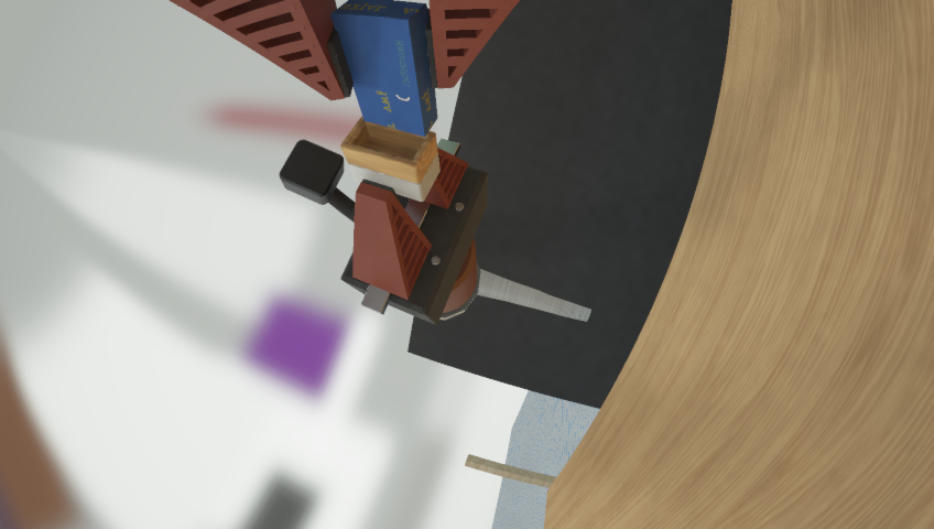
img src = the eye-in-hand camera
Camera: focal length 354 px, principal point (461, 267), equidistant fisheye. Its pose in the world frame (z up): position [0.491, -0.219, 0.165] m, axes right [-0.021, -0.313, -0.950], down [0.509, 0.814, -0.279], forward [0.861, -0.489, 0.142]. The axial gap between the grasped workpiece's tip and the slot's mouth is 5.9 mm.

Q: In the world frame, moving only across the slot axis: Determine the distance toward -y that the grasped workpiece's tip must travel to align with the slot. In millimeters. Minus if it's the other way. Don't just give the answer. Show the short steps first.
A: Move to the right ≈ -6.5 mm, along [-0.08, -0.56, -0.82]
Move away from the viewer ≈ -2.1 mm, along [-0.15, -0.81, 0.57]
y: -6.5 × -0.56 + -2.1 × -0.81 = 5.3 mm
Final answer: -5.3
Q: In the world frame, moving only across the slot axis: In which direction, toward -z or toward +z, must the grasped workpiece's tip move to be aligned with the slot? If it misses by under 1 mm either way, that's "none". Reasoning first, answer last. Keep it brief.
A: Move to the right ≈ -6.5 mm, along [-0.08, -0.56, -0.82]
Move away from the viewer ≈ -2.1 mm, along [-0.15, -0.81, 0.57]
z: -6.5 × -0.82 + -2.1 × 0.57 = 4.1 mm
Final answer: +z
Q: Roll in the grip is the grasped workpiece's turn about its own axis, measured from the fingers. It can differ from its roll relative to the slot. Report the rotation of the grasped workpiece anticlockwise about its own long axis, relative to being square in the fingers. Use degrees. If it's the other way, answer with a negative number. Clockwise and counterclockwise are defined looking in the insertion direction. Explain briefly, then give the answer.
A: Across its tip, its midline runs from (371, 112) to (431, 127)
Square in the fingers, that would run from (366, 122) to (435, 116)
So it's rolled about 26° clockwise
Final answer: -26
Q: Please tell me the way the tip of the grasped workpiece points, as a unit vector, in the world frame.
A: [0.99, -0.17, 0.02]
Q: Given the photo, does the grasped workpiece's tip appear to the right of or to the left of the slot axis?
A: right
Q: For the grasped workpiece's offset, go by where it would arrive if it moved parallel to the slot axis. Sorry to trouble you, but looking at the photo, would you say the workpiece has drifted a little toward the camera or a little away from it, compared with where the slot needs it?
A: away
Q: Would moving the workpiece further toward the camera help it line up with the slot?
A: Yes
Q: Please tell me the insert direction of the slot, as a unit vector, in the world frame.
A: [0.99, -0.17, 0.02]
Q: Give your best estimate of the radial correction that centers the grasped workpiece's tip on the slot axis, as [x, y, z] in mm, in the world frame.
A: [0.8, 5.4, 4.2]
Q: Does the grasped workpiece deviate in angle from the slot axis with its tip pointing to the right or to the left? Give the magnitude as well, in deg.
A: 0°
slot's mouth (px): (386, 138)
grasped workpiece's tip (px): (400, 119)
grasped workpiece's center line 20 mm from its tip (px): (391, 77)
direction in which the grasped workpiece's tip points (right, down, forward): [0.02, 0.36, 0.93]
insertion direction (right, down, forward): [0.02, 0.36, 0.93]
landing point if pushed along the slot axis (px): (402, 130)
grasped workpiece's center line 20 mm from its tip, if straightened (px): (391, 77)
